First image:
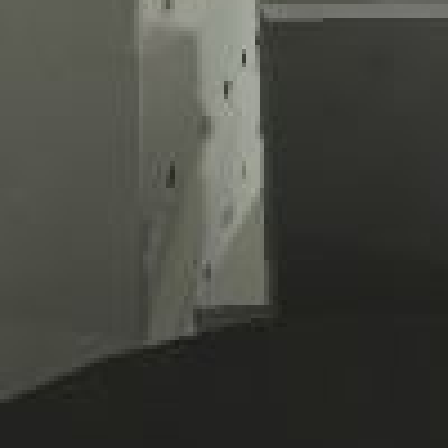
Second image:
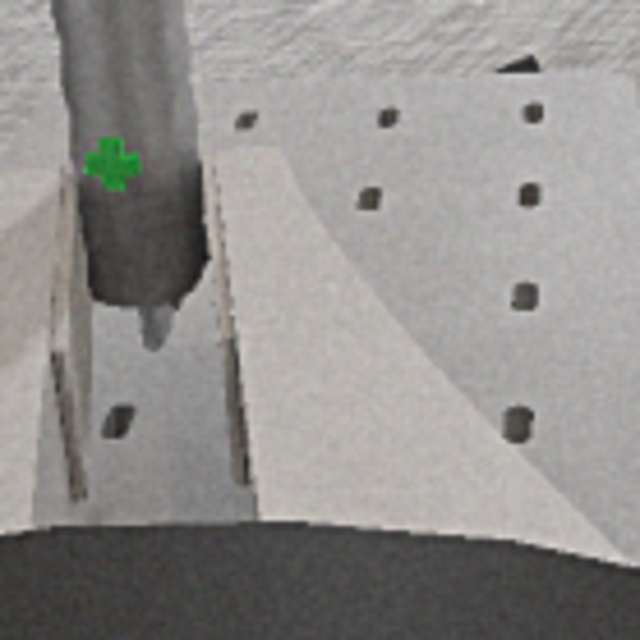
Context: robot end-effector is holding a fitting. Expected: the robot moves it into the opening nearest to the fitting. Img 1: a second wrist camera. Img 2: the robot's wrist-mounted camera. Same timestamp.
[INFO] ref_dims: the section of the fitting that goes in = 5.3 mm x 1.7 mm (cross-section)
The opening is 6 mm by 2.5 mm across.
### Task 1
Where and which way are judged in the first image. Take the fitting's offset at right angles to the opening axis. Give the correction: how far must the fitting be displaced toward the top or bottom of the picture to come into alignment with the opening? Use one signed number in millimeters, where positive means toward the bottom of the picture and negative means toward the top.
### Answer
-4.3 mm
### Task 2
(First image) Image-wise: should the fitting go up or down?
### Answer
Up
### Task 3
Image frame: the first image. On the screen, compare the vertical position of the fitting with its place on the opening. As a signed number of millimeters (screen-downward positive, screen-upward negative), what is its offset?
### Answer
+4.3 mm
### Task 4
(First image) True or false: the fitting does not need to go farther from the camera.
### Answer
True
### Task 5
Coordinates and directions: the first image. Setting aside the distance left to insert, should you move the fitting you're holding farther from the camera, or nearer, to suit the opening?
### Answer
Nearer
